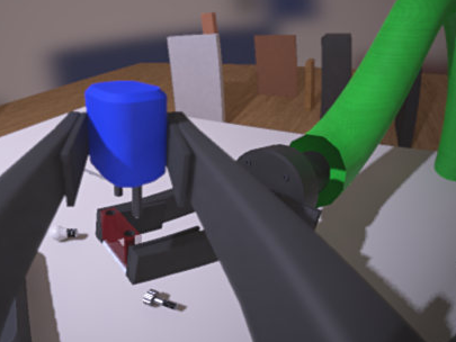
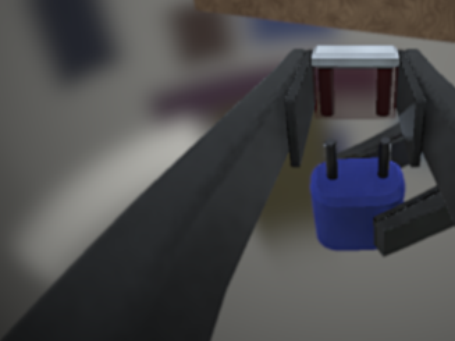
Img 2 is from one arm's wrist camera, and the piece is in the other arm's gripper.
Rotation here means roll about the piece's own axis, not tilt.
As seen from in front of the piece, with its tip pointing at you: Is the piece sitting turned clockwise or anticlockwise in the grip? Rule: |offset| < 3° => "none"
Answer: clockwise
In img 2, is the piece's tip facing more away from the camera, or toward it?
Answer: toward
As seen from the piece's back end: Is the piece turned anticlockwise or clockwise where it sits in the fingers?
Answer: anticlockwise
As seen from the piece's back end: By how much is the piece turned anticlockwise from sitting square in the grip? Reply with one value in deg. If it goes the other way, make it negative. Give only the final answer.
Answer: 25.8
